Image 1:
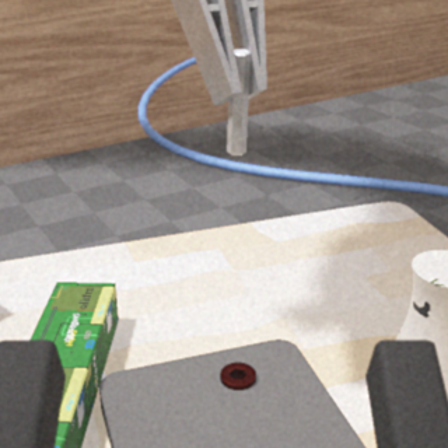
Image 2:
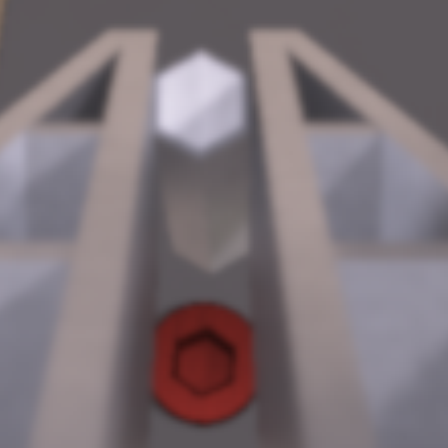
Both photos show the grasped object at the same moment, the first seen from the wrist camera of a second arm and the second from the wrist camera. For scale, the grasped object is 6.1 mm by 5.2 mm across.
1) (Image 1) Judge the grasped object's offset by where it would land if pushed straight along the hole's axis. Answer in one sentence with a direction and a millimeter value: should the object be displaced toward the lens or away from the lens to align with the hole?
It should be displaced 1.1 mm toward the lens.
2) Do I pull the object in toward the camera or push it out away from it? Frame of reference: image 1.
Pull it in toward the camera, 1.1 mm.
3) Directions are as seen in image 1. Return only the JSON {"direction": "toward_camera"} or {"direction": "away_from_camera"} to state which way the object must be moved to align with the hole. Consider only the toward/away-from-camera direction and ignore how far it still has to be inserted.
{"direction": "toward_camera"}
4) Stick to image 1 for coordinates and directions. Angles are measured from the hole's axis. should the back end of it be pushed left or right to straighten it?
left
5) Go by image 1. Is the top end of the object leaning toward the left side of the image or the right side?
Right side
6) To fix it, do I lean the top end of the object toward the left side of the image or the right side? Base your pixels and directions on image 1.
Left side
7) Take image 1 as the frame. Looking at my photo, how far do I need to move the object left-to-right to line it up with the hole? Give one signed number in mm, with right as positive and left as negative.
+1.1 mm
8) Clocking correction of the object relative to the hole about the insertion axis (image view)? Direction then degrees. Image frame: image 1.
CW 7 deg
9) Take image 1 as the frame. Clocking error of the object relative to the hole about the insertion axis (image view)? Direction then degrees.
CCW 7 deg
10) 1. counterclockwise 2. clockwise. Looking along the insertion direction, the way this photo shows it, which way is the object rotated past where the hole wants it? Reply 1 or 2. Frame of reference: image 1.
1
